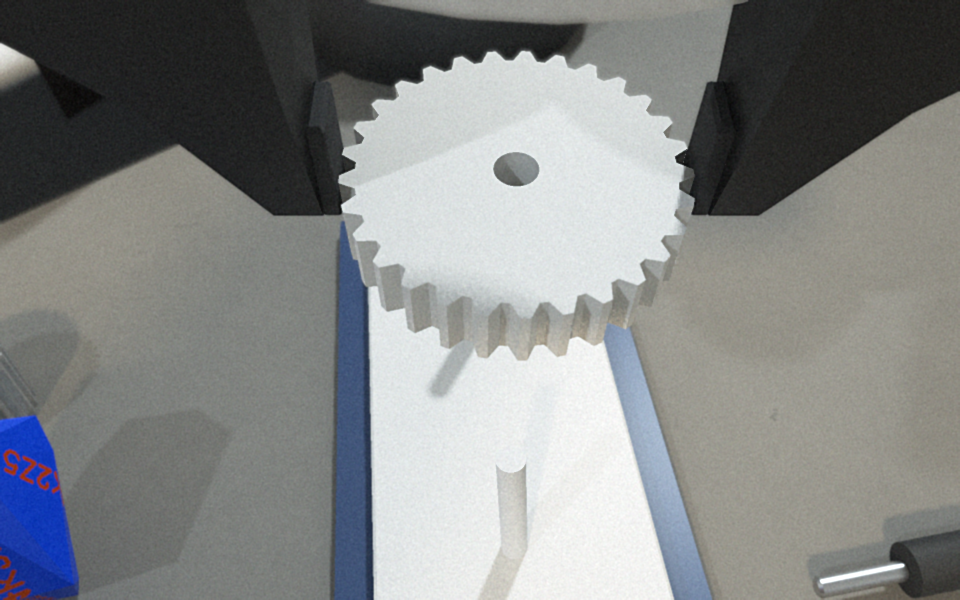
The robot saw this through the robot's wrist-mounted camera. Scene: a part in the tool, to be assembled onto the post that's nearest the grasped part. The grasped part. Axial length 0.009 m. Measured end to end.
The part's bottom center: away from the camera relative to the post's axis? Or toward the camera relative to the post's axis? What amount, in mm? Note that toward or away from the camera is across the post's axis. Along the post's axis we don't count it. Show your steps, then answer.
Bottom at x=513, y=217, post at x=510, y=459
Gap along the axis ≈ 48.3 mm
Pushed straight on, it lands at x=519, y=432
Its miss has a component of 25.9 px away from the camera
Scale that way ≈ 5.07 px/mm
Offset = 25.9 / 5.07 = 5.1 mm
So: Away, 5.1 mm
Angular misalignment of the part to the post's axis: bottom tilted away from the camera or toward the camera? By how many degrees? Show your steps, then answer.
Bottom at x=513, y=217
10 mm back along its center line: x=516, y=163
If it were straight, that would be at x=512, y=153
The difference has a component of 8.6 px toward the camera
At about 5.19 px/mm, that's 8.6 / 5.19 = 1.7 mm
Its top leans asin(1.7 / 10) = 10° that way, so its bottom points away from the camera
So: Away, 10°
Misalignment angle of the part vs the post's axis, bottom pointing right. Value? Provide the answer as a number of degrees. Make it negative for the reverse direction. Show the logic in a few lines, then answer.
Bottom at x=513, y=217
10 mm back along its center line: x=516, y=163
If it were straight, that would be at x=512, y=153
The difference has a component of 4.2 px right
At about 8.47 px/mm, that's 4.2 / 8.47 = 0.5 mm
Its top leans asin(0.5 / 10) = 3° that way, so its bottom points left
So: -3
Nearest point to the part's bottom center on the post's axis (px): x=501, y=245
